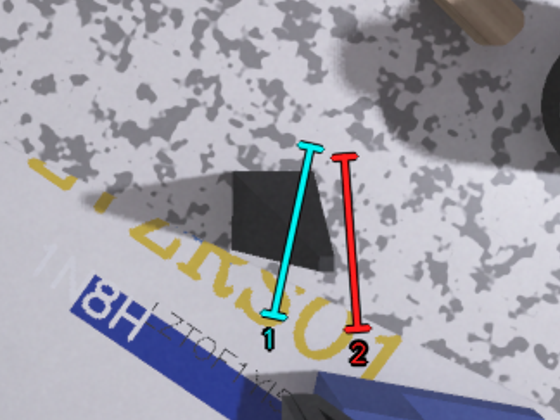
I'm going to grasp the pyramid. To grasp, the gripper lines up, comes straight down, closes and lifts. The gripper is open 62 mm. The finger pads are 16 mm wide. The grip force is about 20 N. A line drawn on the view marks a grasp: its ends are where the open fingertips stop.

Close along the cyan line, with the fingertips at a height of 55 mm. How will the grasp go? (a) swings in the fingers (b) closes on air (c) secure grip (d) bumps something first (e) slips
c
